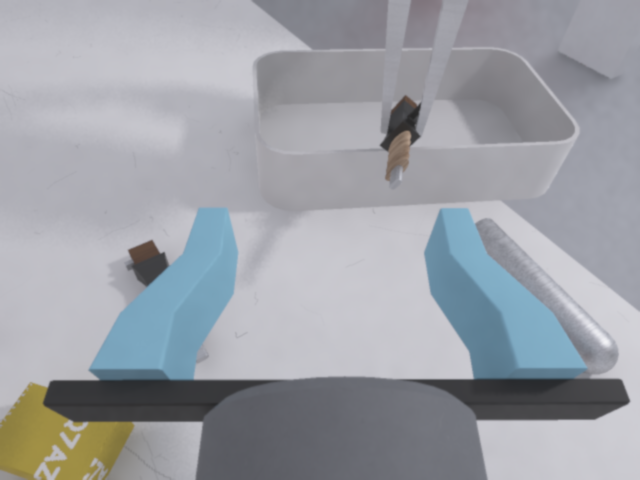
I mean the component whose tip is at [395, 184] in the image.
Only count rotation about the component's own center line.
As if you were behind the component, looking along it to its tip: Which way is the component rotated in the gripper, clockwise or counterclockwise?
counterclockwise
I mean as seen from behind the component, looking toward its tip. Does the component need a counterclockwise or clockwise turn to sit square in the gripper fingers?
clockwise
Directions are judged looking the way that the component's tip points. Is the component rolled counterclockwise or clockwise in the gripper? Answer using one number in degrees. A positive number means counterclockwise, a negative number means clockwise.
31.5
